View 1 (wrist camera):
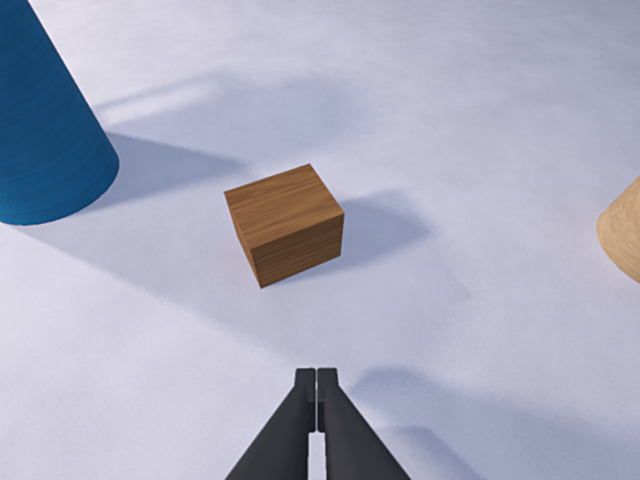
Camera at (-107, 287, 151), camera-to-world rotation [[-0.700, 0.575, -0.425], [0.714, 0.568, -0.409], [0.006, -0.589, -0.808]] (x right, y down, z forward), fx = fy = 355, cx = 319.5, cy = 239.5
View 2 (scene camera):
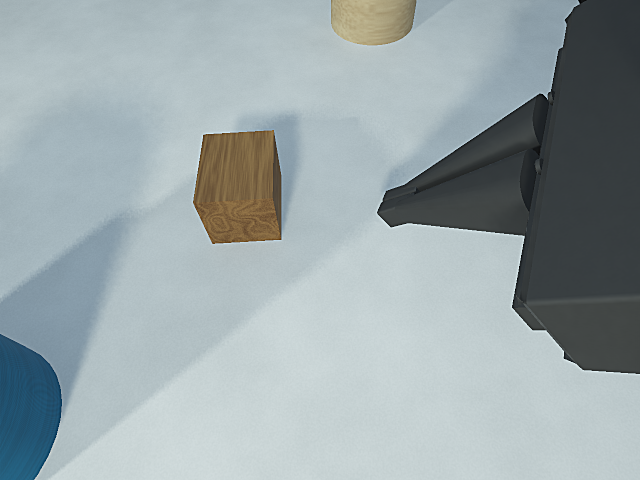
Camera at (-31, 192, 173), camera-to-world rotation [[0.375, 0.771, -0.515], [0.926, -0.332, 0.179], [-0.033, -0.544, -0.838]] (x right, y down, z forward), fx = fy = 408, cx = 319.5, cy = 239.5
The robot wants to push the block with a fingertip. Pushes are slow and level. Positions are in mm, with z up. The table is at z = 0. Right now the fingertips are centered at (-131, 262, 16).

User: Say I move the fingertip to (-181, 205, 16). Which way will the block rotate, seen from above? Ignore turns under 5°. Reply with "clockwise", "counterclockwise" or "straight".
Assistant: counterclockwise

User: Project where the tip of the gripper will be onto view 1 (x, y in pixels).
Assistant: (304, 220)

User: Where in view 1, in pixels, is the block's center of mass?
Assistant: (285, 225)

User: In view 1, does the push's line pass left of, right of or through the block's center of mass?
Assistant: Right of it
